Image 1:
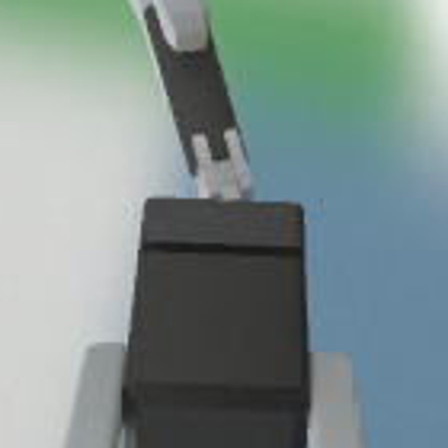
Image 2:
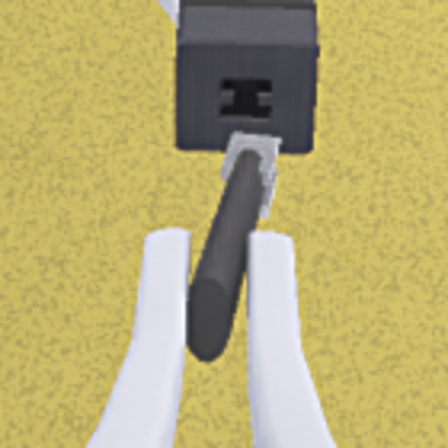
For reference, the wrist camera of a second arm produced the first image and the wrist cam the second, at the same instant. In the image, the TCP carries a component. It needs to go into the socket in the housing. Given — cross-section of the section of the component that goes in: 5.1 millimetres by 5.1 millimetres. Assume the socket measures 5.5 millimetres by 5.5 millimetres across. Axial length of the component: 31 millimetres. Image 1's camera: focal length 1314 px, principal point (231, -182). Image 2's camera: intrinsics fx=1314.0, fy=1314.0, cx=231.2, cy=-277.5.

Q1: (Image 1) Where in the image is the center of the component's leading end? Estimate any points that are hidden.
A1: (230, 205)
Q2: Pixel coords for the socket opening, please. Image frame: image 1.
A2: (221, 255)
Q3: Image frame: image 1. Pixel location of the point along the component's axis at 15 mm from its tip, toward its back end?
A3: (200, 104)
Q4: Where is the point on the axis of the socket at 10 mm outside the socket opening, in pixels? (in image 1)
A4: (224, 187)
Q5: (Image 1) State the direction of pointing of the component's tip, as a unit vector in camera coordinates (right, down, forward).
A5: [0.24, 0.58, -0.78]
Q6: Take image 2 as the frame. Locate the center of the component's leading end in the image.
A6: (255, 156)
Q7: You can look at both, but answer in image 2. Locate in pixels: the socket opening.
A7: (245, 99)
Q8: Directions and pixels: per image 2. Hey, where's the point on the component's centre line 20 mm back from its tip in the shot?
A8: (227, 251)
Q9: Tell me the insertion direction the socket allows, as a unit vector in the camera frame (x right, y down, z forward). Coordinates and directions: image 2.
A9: [0.01, -0.40, 0.92]
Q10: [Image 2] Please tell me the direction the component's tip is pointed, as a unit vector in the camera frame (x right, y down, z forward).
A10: [0.15, -0.13, 0.98]
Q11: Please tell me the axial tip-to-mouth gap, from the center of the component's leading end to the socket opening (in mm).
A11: 8.5
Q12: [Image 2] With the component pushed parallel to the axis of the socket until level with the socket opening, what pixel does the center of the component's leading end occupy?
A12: (255, 105)
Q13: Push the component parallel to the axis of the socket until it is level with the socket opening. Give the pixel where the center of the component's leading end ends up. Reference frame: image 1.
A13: (228, 264)
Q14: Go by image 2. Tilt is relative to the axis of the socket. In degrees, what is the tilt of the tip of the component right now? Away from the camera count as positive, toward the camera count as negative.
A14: +16°
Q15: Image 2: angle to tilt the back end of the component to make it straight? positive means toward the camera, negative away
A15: -16°
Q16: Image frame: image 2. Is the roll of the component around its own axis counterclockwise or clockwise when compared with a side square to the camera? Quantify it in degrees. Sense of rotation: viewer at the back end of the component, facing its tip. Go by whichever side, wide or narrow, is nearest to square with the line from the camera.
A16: 13° counterclockwise
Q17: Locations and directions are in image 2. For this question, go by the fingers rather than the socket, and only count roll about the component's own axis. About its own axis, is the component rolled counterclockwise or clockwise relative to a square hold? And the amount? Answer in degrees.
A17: 1° clockwise
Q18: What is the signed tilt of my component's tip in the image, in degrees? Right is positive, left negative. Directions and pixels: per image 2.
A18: 8°
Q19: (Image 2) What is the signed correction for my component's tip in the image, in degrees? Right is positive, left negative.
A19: -8°
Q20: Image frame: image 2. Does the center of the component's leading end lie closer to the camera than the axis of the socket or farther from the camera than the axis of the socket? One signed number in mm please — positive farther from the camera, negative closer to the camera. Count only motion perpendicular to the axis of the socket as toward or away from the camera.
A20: 0.7
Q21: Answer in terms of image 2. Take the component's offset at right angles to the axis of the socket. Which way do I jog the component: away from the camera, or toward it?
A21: toward
